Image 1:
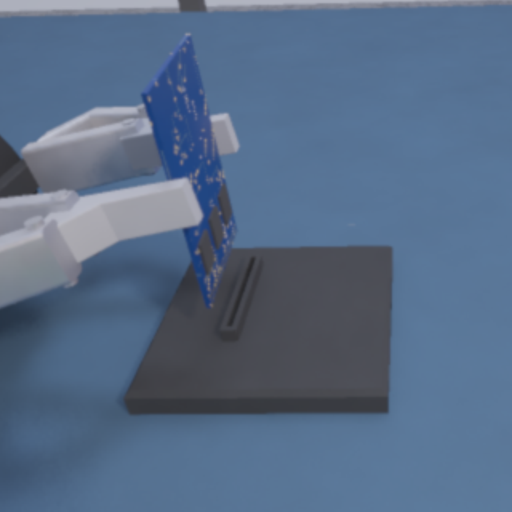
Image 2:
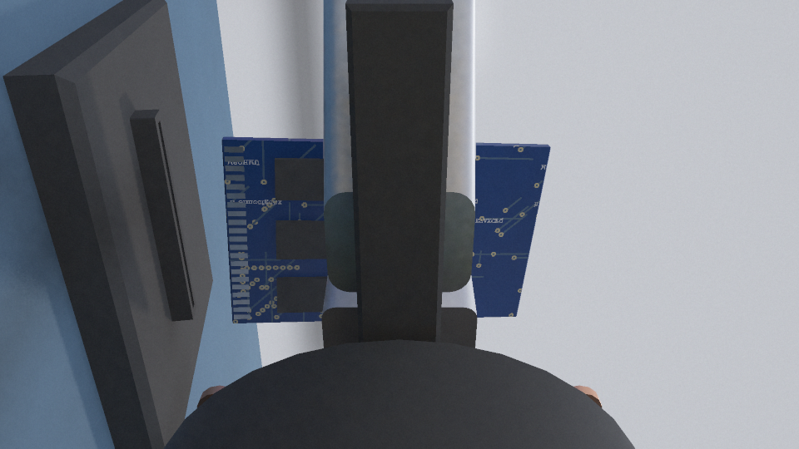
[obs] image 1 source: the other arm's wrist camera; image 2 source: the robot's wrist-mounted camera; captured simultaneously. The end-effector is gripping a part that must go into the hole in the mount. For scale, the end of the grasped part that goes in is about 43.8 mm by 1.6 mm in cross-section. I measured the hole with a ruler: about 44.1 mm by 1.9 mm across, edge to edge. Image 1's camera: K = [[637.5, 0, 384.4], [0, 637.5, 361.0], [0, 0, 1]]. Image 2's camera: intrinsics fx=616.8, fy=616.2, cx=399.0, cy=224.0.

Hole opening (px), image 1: (242, 289)

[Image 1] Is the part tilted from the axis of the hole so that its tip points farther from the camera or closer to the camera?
Farther

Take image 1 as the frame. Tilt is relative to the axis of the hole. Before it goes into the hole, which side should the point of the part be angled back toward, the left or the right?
It should be angled back toward the left.

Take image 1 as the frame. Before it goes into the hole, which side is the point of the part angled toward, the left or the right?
It's angled toward the right.
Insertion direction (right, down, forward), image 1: [0.03, 0.77, 0.64]
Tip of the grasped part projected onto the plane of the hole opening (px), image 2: (176, 240)

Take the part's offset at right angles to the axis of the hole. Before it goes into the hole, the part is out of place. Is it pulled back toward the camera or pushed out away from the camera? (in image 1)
Pulled back

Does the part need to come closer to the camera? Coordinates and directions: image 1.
No.
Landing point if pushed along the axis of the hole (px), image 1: (229, 292)
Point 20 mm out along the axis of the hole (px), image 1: (231, 238)
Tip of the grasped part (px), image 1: (223, 267)
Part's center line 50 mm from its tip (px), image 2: (458, 236)
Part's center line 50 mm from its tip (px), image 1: (184, 123)
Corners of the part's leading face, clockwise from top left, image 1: (233, 231), (237, 231), (211, 307), (206, 307)

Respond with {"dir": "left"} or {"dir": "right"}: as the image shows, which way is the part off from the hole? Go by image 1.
{"dir": "left"}

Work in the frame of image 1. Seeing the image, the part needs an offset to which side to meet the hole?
The right
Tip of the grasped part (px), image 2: (227, 236)
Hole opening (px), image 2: (177, 221)

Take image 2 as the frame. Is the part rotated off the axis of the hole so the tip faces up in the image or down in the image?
Up

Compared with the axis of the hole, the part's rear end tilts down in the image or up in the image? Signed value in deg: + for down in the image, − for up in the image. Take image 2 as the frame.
4
